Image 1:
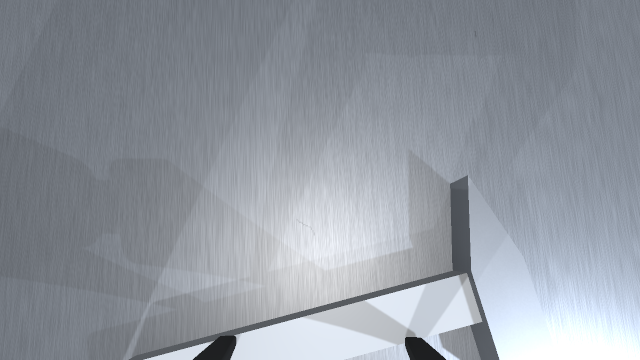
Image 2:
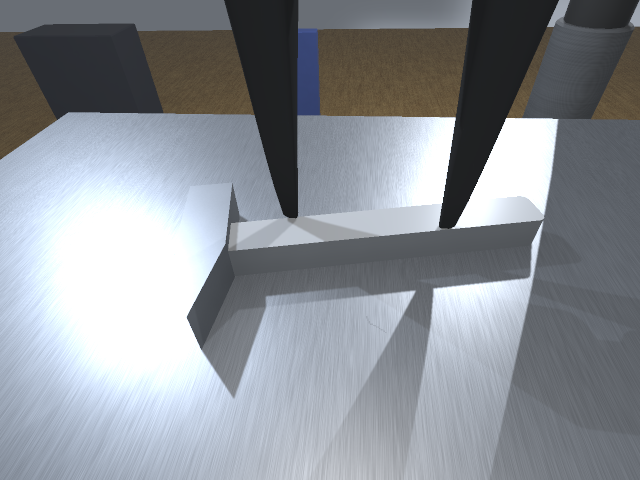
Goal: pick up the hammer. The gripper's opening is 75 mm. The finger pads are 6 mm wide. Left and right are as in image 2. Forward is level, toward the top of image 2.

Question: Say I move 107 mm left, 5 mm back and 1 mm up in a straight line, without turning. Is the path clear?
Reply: No.
